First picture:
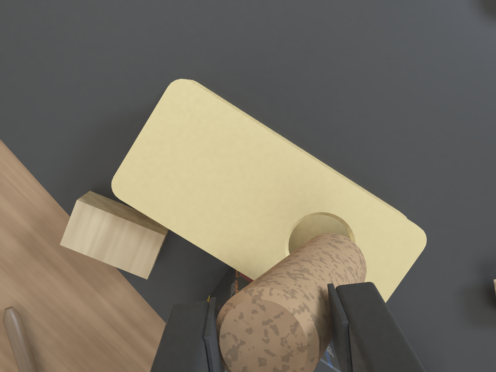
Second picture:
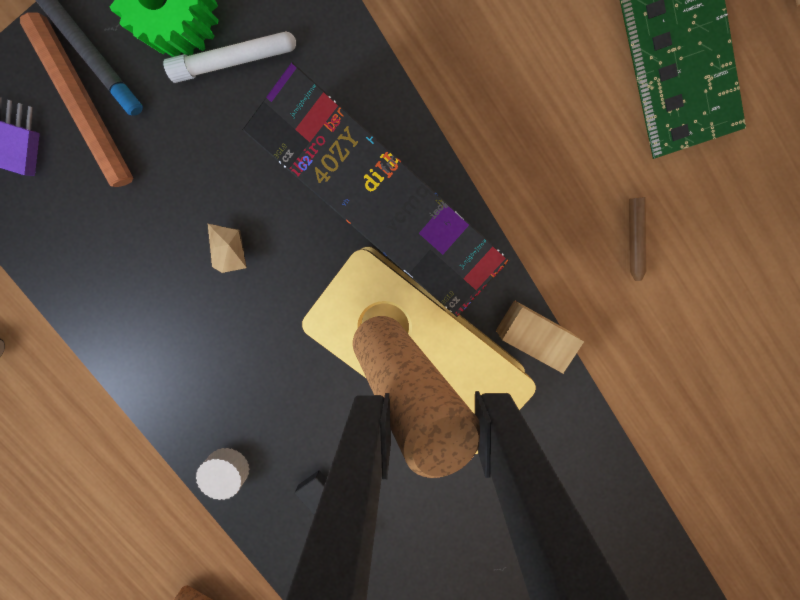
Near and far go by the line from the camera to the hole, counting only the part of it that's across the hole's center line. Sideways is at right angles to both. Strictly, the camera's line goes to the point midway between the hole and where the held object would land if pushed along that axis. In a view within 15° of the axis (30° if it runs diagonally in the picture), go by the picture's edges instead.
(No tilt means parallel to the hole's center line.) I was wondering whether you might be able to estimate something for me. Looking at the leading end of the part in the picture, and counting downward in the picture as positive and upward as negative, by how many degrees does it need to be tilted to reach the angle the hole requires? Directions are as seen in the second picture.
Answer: +7°
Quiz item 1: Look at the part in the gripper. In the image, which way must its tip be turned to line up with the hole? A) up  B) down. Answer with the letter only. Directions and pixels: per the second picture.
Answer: B
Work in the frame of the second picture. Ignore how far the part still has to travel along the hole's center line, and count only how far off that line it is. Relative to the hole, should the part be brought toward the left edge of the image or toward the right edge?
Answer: It should be brought toward the right edge.
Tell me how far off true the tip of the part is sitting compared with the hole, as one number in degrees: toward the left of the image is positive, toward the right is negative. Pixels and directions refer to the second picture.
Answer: 19°
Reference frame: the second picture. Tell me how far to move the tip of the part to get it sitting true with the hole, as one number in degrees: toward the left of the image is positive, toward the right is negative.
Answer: -19°
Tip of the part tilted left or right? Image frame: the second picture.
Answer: Left
